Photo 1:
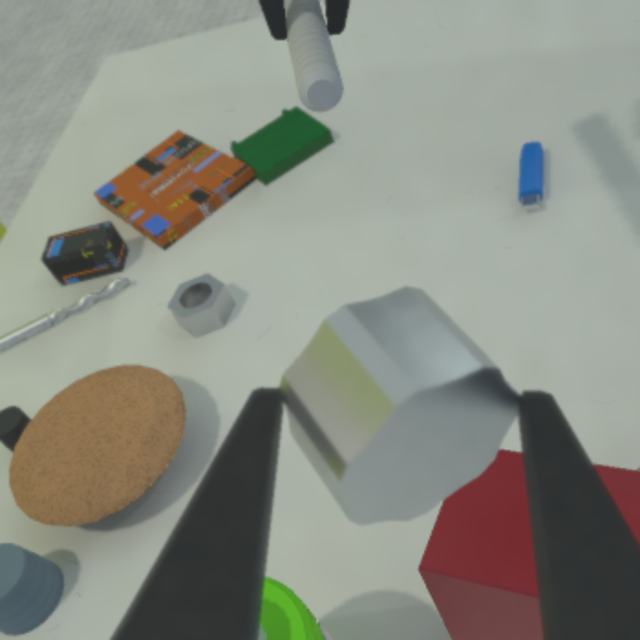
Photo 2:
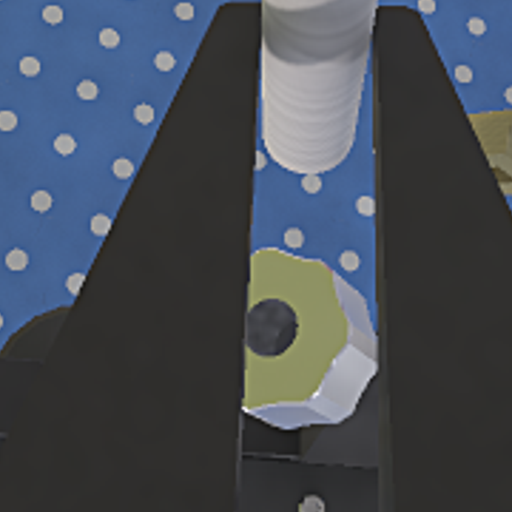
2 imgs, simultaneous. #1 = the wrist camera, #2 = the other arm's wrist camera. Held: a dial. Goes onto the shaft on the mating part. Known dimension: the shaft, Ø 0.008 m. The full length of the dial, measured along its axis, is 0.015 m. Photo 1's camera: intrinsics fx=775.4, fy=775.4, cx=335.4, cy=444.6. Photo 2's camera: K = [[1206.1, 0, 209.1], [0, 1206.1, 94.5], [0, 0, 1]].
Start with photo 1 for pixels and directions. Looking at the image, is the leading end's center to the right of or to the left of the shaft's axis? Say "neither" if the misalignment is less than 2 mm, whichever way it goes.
left
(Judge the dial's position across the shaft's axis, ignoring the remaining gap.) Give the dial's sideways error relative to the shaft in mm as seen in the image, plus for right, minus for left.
-2.9 mm
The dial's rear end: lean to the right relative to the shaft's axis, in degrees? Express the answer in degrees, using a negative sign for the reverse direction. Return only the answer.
21
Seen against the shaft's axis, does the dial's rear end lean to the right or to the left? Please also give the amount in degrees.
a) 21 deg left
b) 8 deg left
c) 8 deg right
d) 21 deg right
d
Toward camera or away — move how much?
1.6 mm away from the camera.
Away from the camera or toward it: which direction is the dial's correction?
Away from the camera.
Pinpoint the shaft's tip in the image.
(321, 94)
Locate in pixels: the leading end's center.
(364, 369)
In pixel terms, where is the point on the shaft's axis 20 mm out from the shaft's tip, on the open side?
(337, 156)
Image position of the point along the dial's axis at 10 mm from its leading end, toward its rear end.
(410, 424)
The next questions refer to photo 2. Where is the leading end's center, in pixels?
(270, 327)
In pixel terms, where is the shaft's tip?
(307, 137)
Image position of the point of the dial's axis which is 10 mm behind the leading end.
(294, 343)
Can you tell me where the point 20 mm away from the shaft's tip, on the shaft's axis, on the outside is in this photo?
(301, 210)
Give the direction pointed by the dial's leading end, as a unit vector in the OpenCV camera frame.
[-0.40, -0.40, -0.82]
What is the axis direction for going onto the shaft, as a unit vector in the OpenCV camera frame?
[-0.04, -0.41, -0.91]
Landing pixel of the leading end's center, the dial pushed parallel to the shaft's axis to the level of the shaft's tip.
(271, 147)
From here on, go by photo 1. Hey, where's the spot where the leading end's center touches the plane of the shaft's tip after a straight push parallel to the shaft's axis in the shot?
(303, 89)
